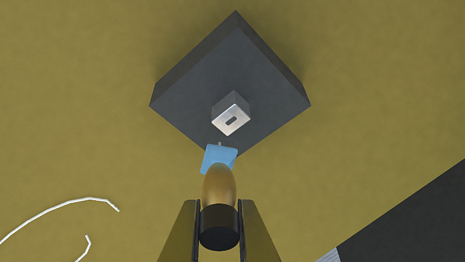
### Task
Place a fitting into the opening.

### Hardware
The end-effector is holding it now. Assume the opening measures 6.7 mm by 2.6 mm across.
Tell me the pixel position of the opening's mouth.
[231, 120]
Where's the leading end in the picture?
[218, 146]
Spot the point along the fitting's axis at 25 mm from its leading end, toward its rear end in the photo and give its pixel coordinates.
[218, 182]
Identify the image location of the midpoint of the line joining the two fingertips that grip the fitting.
[219, 202]
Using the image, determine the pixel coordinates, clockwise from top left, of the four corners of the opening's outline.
[224, 123], [234, 115], [237, 118], [228, 125]
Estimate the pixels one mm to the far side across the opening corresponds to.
1.6
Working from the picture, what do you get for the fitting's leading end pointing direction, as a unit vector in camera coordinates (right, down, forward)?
[-0.01, -0.59, 0.81]
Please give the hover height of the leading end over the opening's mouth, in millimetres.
12.4
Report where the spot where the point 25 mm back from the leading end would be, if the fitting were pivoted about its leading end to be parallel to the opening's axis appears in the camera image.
[218, 182]
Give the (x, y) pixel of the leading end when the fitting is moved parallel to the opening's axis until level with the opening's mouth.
[218, 131]
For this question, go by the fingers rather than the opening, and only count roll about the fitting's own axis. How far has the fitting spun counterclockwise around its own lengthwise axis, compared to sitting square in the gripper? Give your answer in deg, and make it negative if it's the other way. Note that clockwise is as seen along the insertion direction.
-13
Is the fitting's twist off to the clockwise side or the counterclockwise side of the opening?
counterclockwise
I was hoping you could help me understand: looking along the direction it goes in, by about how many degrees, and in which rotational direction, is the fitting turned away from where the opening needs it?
34° counterclockwise
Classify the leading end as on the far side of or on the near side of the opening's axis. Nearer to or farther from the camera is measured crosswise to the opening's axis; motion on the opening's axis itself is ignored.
Far side
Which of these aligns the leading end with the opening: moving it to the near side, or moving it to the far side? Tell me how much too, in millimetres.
6.6 mm to the near side
